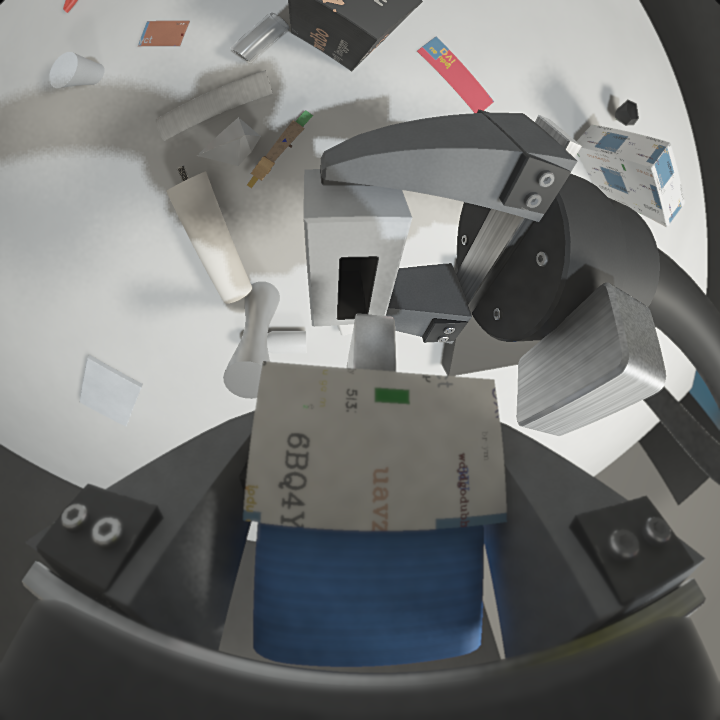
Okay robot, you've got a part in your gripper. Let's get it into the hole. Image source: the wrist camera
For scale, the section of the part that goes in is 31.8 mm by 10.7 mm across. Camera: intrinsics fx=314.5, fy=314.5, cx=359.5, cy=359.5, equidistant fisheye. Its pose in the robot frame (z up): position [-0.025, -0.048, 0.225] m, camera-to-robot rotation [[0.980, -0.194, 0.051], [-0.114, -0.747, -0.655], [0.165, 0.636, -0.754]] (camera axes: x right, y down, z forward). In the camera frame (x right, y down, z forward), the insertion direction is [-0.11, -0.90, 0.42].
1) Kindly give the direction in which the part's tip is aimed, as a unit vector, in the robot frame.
[0.22, 0.35, -0.91]
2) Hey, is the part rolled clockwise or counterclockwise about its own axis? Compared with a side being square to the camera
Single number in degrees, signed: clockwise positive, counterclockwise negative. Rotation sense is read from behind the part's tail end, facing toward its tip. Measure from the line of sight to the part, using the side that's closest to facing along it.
7
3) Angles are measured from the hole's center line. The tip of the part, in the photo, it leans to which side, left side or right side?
right
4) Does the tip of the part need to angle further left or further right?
Further left
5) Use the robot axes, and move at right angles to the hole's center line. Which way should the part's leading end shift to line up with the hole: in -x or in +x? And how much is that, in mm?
1.7 mm -x
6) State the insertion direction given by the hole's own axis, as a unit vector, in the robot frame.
[0.08, 0.41, -0.91]
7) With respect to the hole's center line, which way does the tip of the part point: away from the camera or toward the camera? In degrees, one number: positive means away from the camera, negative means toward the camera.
4
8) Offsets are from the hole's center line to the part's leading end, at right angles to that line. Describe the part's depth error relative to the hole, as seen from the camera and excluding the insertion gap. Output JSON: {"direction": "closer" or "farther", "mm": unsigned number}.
{"direction": "farther", "mm": 5.6}
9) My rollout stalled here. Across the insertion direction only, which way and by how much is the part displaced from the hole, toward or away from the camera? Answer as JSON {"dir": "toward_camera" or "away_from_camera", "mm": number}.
{"dir": "away_from_camera", "mm": 5.6}
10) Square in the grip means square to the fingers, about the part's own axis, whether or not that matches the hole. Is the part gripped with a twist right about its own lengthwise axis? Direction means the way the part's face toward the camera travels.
yes
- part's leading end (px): (367, 343)
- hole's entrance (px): (355, 291)
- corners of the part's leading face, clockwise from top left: (356, 313), (393, 316), (375, 367), (347, 364)
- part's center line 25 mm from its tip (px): (365, 422)
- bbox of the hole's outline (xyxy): [336, 256, 379, 320]
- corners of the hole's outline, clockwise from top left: (339, 257), (379, 256), (367, 318), (336, 320)
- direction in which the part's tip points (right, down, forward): [0.03, -0.88, 0.47]
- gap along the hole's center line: 16.1 mm
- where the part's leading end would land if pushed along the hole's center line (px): (361, 301)
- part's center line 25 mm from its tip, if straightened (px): (378, 423)
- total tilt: 9°
